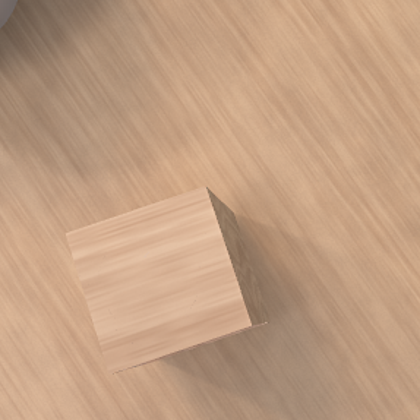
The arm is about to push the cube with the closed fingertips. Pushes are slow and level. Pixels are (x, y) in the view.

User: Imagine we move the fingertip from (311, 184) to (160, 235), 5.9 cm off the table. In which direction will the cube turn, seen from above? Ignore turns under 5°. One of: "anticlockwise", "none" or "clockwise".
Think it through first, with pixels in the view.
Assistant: In the view, it goes mostly left.
The center of mass is at (180, 282). Projected to the push's height, it's at (162, 279).
The push's line passes above the center of mass.
Pushing left, above the center of mass, turns it counterclockwise.
Answer: anticlockwise
